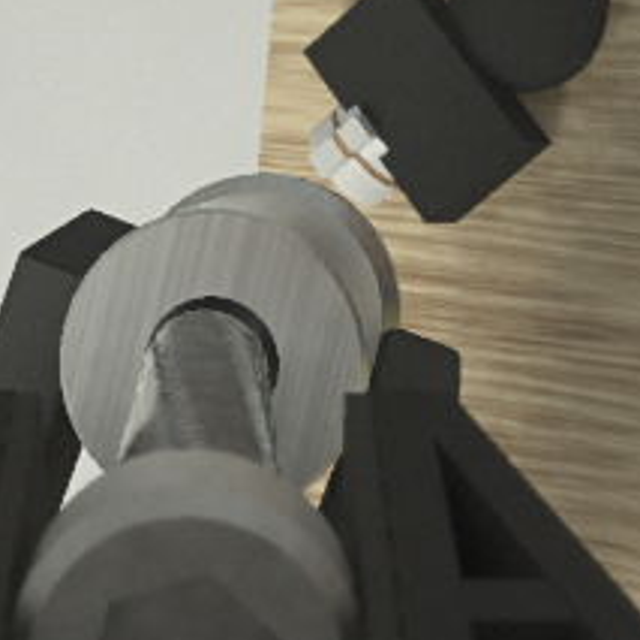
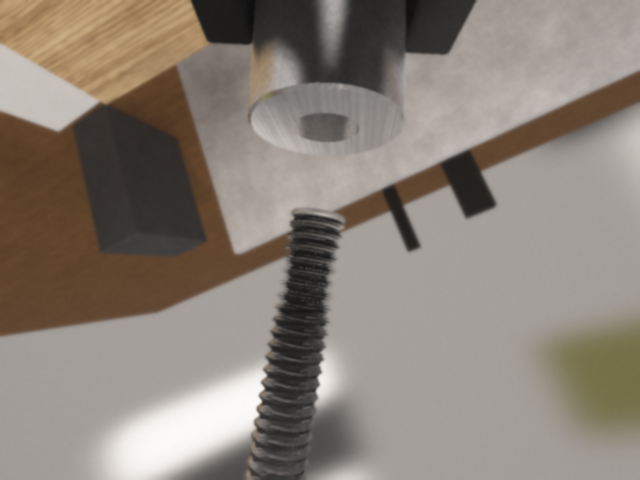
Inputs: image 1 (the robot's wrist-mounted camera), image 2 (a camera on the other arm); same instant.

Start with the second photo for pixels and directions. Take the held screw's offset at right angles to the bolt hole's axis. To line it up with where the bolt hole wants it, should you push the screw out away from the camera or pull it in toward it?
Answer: Pull in
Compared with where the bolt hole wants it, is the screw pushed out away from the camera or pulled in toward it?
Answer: Pushed out
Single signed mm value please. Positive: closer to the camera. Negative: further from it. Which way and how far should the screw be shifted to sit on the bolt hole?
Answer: 1.4
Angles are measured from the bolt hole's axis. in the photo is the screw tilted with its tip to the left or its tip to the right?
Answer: right
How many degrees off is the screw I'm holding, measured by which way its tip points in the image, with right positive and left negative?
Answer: 7°
